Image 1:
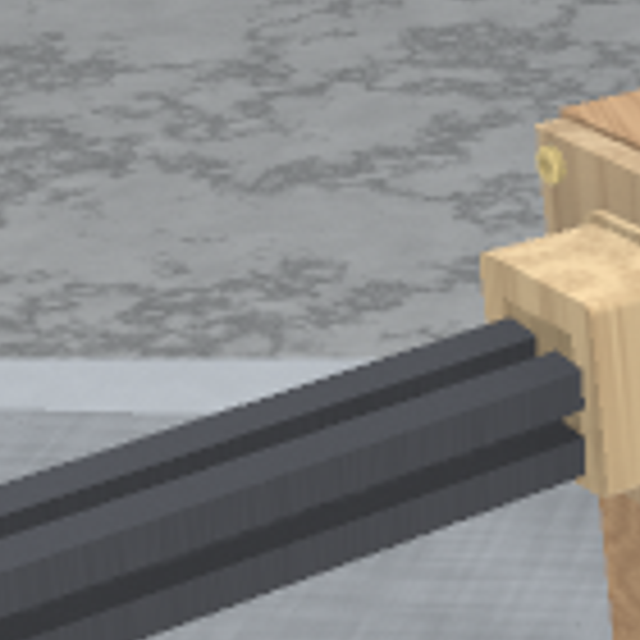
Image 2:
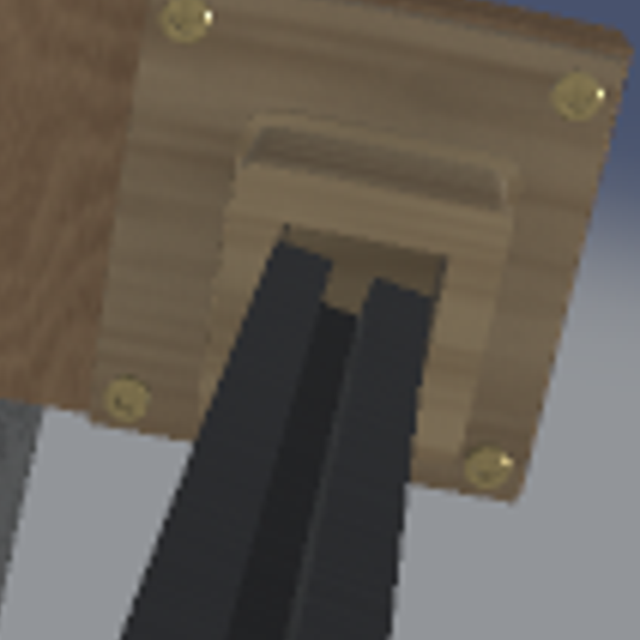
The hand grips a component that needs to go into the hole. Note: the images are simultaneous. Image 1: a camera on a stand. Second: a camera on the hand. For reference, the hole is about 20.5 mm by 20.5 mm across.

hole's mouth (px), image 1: (543, 375)
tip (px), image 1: (547, 396)
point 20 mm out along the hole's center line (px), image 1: (435, 406)
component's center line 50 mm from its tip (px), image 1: (275, 491)
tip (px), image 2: (325, 339)
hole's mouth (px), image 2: (350, 318)
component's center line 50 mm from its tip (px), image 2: (271, 544)
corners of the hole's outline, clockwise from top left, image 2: (282, 223), (449, 256), (415, 409), (254, 378)
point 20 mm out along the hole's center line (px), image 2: (339, 378)
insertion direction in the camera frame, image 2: [-0.04, -0.44, 0.90]
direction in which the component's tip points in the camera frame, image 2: [-0.01, -0.47, 0.88]
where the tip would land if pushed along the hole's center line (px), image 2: (326, 335)
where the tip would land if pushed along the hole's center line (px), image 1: (554, 394)
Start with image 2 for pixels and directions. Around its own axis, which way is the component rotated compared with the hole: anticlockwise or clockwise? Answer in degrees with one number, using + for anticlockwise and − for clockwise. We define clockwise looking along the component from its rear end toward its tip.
-10
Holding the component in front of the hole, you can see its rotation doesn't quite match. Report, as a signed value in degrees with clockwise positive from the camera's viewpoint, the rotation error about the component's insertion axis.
+10 degrees
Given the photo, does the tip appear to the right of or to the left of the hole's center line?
left
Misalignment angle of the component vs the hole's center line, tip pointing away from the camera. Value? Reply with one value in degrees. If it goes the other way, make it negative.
-3
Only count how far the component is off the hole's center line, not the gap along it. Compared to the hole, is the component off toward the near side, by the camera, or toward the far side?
Toward the far side, 2.9 mm.
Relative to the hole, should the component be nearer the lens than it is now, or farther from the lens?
Nearer
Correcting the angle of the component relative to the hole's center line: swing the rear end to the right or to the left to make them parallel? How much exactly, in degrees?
right, 1°
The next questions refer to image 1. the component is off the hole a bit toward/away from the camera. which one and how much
toward, 1.5 mm
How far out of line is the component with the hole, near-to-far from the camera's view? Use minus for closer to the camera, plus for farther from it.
-1.5 mm
